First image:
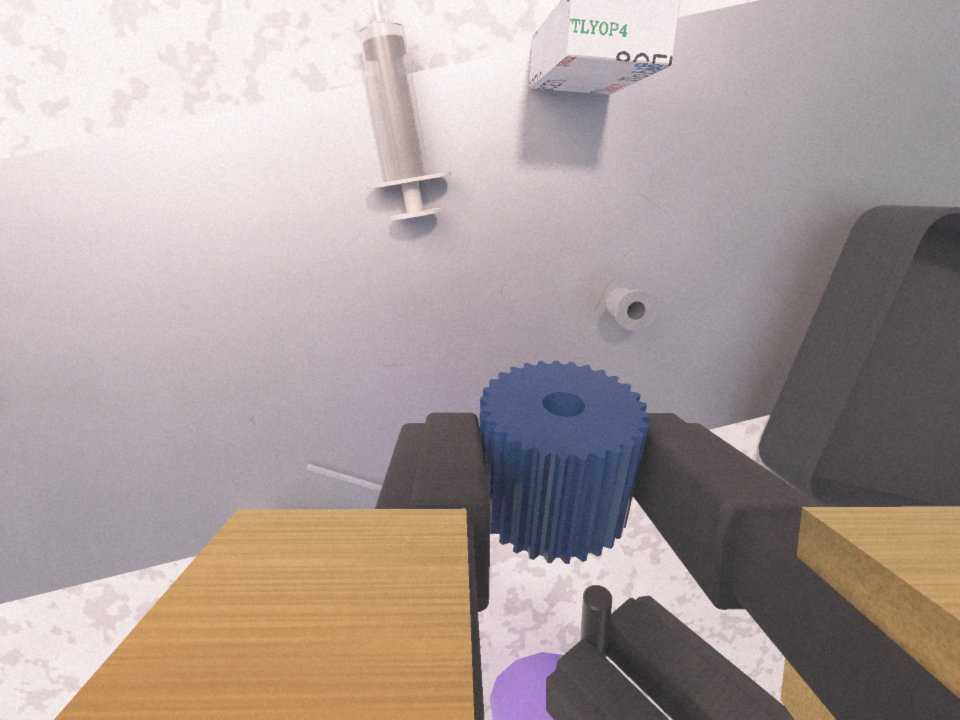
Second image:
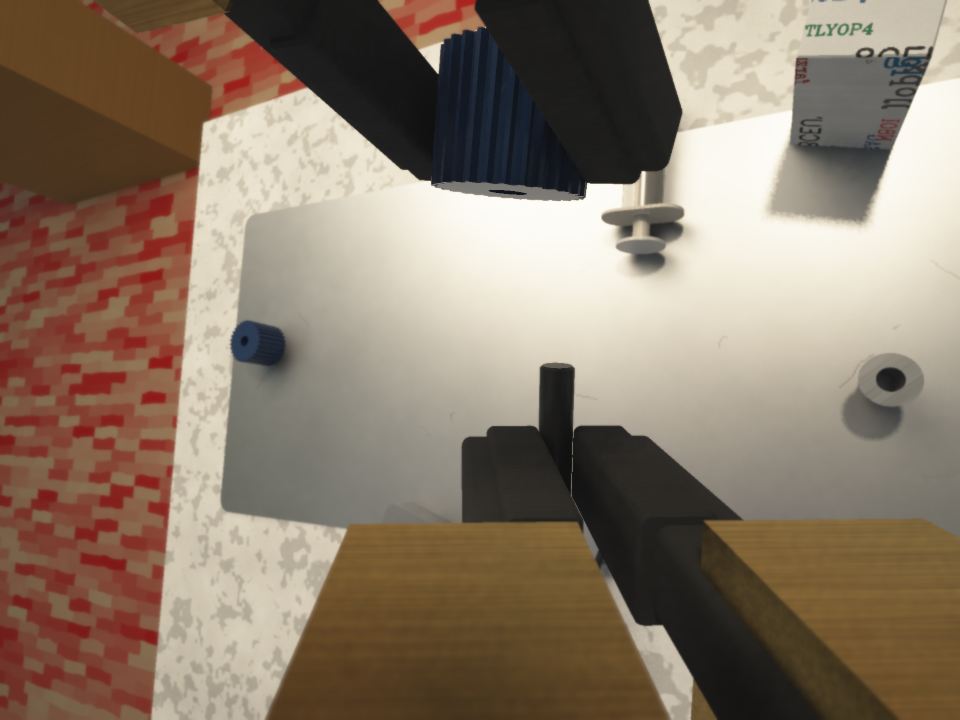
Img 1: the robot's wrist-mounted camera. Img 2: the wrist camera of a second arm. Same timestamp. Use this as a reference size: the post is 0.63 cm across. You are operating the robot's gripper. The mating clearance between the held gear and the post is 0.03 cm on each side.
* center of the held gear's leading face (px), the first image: (551, 502)
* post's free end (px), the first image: (597, 596)
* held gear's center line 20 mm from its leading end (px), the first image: (562, 416)
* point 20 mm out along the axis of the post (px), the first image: (603, 534)
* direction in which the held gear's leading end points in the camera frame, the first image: [-0.02, 0.85, 0.52]
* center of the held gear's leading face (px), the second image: (507, 192)
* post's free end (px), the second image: (557, 365)
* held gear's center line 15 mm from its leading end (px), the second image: (516, 103)
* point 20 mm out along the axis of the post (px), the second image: (560, 251)
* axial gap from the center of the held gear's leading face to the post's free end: 30 mm
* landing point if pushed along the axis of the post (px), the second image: (505, 360)
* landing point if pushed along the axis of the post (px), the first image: (550, 601)

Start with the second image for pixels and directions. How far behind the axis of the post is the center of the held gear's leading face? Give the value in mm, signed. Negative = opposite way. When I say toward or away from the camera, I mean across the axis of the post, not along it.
4

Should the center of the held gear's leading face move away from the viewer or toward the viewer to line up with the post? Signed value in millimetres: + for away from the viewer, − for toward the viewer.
-4

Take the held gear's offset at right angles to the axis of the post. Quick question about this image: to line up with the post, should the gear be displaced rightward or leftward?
It should be displaced rightward.

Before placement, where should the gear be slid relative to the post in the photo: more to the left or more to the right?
It should be slid more to the right.

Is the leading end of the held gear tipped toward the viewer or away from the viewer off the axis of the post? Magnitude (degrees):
away, 1°

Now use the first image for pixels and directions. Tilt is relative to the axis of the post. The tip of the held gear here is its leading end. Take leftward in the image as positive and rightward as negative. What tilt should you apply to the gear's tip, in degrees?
-4°

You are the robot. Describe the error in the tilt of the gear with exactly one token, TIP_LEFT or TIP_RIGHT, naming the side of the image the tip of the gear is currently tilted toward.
TIP_LEFT
